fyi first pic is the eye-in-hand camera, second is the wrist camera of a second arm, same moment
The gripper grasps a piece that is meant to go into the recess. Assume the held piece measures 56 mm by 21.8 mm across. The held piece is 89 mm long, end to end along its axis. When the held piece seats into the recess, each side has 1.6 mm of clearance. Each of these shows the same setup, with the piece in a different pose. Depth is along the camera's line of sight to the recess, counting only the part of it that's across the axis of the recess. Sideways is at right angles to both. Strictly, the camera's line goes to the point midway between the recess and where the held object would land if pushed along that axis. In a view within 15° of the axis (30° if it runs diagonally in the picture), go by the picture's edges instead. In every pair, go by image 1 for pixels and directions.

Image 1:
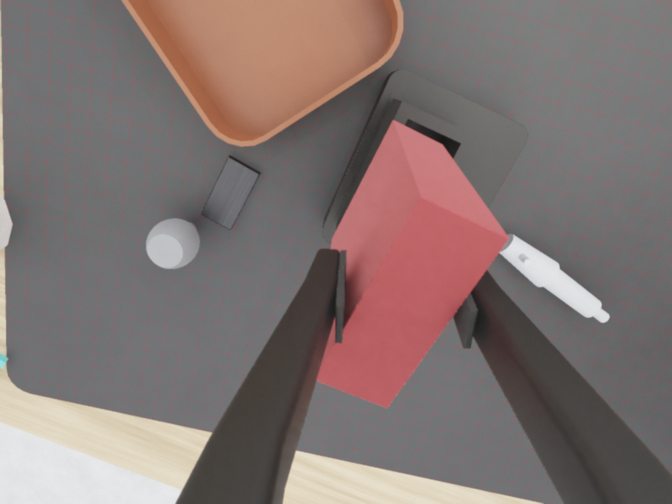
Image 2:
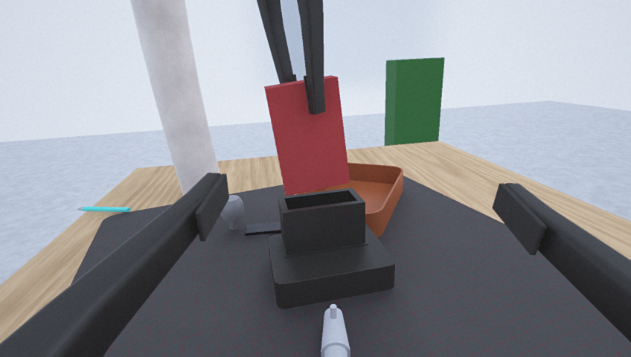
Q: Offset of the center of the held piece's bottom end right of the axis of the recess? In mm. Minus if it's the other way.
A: -9.1

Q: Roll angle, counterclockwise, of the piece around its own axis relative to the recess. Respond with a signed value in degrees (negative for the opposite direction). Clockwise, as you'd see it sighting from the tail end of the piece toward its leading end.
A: -2

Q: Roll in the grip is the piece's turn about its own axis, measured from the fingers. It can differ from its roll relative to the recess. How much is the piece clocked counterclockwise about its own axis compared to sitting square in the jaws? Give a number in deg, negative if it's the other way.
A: -24

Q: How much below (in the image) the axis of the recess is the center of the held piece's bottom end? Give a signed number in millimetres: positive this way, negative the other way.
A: -2.8

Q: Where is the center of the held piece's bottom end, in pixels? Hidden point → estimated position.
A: [384, 193]

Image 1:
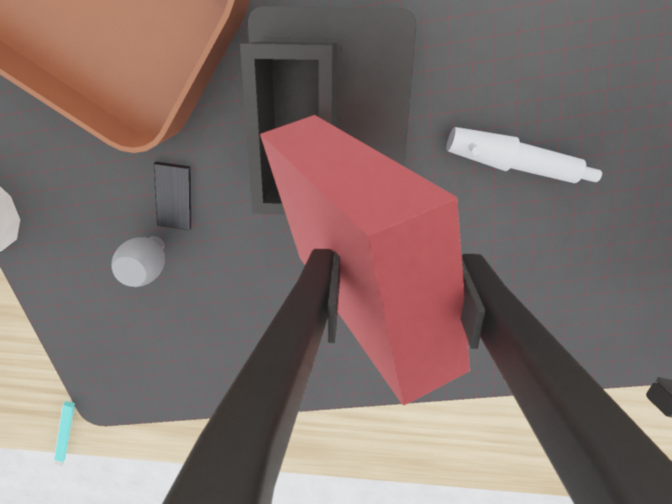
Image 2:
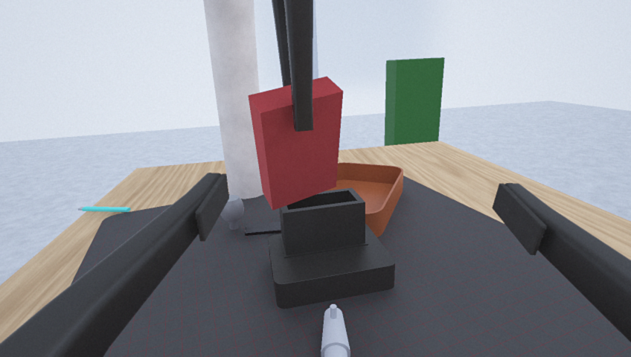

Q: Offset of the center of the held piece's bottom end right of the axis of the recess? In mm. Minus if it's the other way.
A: 15.9

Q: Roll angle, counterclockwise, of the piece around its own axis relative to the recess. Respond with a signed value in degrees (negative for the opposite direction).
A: 15

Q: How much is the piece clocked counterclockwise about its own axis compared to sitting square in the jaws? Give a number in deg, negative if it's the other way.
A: 14

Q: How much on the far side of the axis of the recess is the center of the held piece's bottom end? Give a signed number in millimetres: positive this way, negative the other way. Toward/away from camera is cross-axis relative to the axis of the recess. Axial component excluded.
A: 12.8

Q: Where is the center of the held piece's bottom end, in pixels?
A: [306, 191]

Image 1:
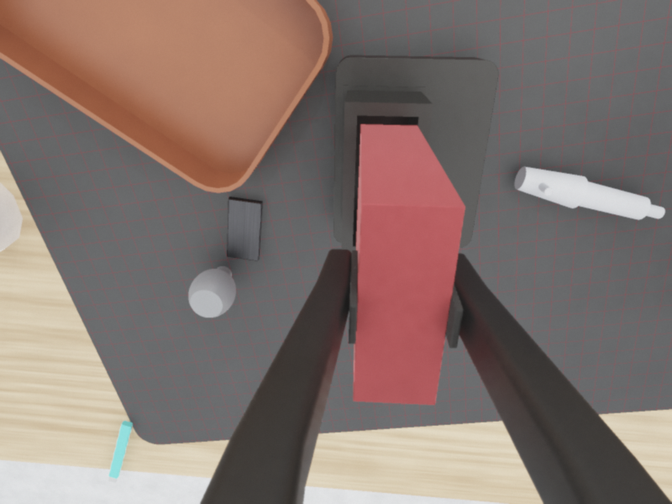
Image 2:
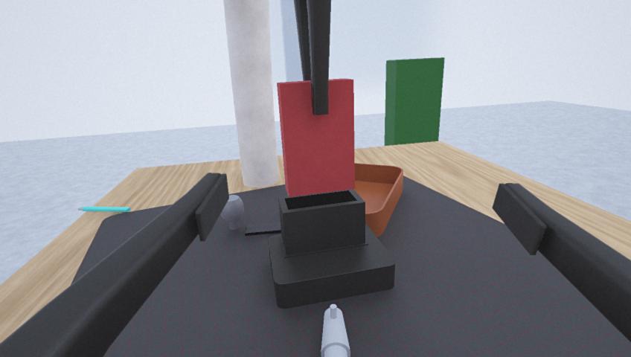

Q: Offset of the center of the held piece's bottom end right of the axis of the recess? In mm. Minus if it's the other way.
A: 0.0

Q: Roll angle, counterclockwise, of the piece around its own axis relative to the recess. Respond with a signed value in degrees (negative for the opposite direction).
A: 0

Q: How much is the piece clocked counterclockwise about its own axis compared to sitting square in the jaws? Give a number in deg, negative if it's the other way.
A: 0

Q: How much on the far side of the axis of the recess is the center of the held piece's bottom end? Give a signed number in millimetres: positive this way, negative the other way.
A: 0.0

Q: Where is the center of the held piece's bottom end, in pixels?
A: [384, 193]

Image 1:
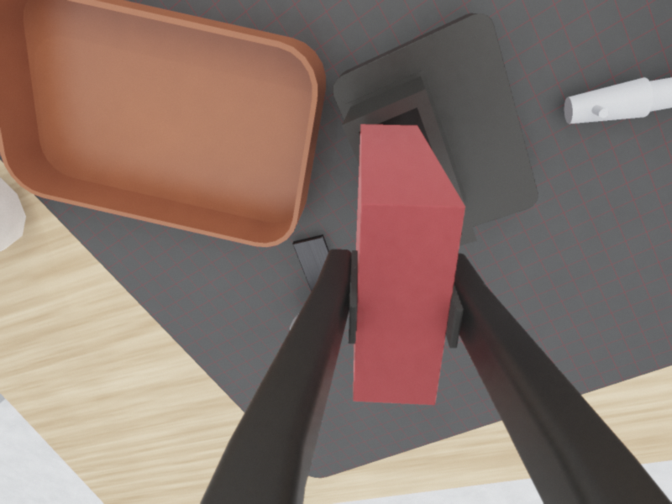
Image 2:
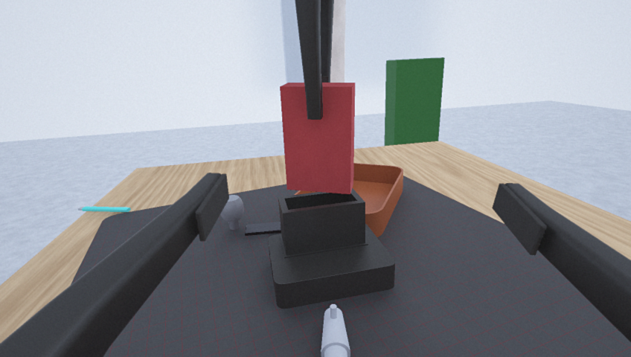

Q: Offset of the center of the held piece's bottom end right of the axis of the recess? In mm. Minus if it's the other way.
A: -11.7

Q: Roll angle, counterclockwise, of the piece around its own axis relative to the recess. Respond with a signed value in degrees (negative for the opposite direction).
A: -25

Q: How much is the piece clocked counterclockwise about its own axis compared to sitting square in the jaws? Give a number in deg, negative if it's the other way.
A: 0

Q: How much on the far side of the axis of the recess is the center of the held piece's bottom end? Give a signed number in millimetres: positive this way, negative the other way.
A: 0.6

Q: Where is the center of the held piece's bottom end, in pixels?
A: [384, 193]

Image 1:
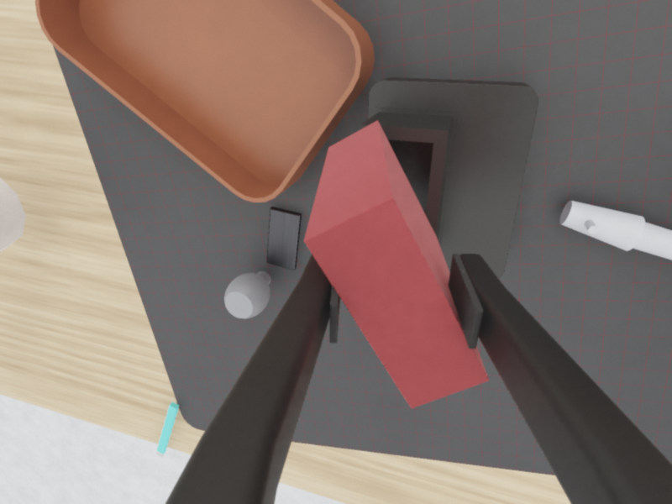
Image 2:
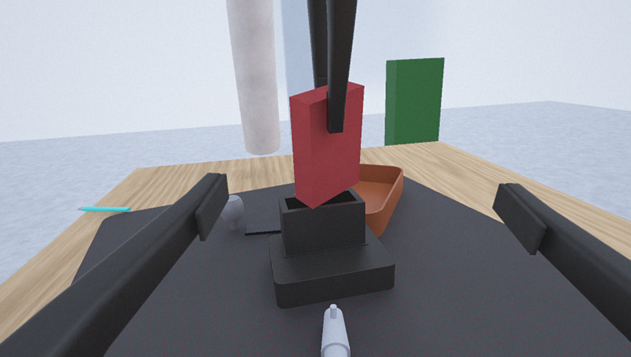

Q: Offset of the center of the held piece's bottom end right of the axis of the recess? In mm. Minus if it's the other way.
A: -7.7

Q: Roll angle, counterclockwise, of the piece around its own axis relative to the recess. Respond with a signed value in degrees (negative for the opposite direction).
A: 30

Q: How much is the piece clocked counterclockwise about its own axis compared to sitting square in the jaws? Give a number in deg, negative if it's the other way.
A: 30

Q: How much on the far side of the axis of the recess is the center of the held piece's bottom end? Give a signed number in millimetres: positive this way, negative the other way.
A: -5.9

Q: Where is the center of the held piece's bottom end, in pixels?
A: [384, 193]

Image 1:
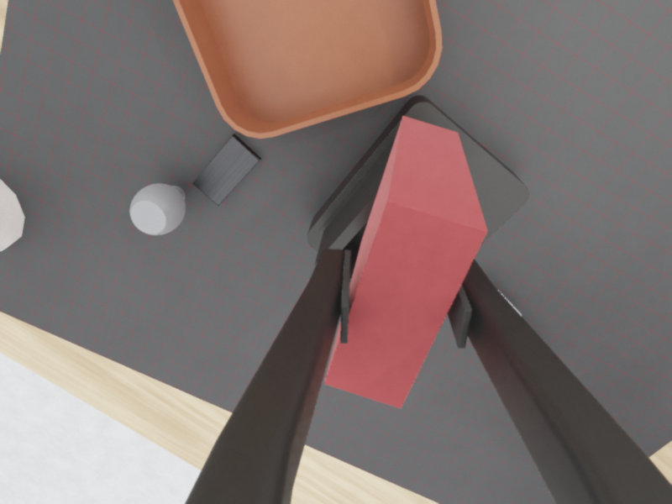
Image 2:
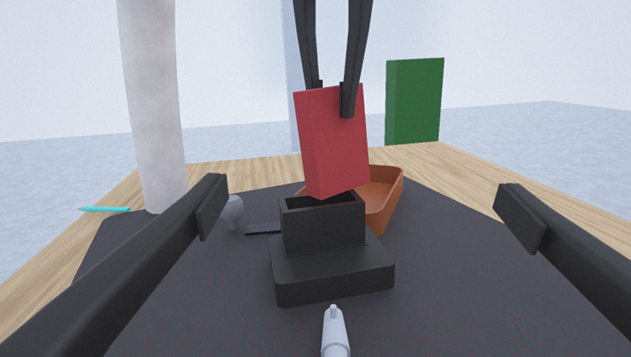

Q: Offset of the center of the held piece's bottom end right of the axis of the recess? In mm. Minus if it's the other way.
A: 7.7

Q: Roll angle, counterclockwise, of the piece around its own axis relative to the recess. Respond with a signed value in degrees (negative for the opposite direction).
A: 22

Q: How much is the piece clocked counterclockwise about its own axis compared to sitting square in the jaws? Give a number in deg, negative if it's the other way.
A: -14

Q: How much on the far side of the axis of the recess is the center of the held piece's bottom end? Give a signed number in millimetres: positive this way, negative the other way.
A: -21.1

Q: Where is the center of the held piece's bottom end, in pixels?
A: [406, 190]
